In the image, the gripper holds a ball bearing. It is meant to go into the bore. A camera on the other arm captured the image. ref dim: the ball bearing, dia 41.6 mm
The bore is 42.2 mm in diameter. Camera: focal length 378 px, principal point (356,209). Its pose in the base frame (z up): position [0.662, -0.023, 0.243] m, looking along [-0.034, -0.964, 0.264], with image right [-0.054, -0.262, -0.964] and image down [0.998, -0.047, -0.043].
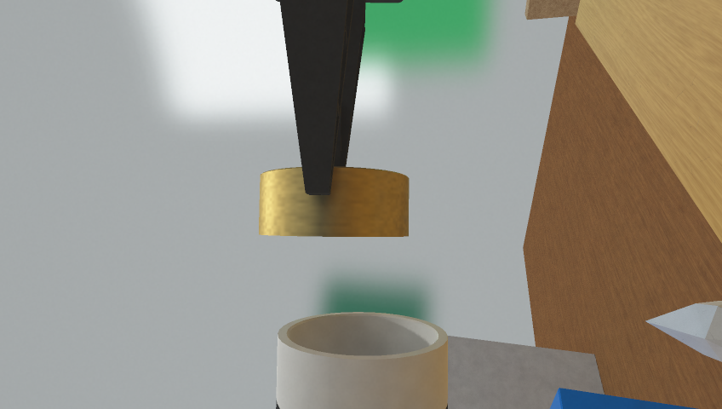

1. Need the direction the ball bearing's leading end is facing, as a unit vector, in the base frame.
[1.00, 0.00, -0.04]
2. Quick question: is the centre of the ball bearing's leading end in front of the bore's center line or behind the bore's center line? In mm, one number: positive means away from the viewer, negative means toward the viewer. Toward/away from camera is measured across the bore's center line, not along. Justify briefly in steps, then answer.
Leading end at (334,235), bore at (362,330)
Gap along the axis ≈ 27.6 mm
Pushed straight in, it lands at (332,334)
Its miss has a component of 3.9 px toward the viewer
Scale that way ≈ 0.98 px/mm
Offset = 3.9 / 0.98 = 4.0 mm
Answer: -4.0
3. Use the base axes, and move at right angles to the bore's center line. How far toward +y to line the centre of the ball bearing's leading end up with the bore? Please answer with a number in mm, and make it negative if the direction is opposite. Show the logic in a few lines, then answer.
Move to the right ≈ 8.4 mm, along [-0.04, -0.28, -0.96]
Move away from the viewer ≈ 4.0 mm, along [0.01, -0.96, 0.28]
y: 8.4 × -0.28 + 4.0 × -0.96 = -6.2 mm
Answer: -6.2
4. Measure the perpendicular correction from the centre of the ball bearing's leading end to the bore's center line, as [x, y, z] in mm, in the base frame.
[-0.3, -6.2, -6.9]
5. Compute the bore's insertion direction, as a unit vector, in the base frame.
[1.00, 0.00, -0.04]
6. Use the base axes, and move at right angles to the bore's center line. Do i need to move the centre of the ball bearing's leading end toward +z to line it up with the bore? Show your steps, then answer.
Move to the right ≈ 8.4 mm, along [-0.04, -0.28, -0.96]
Move away from the viewer ≈ 4.0 mm, along [0.01, -0.96, 0.28]
z: 8.4 × -0.96 + 4.0 × 0.28 = -6.9 mm
Answer: no
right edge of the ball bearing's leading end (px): (407,235)
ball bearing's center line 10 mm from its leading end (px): (334,199)
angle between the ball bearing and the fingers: 0 deg
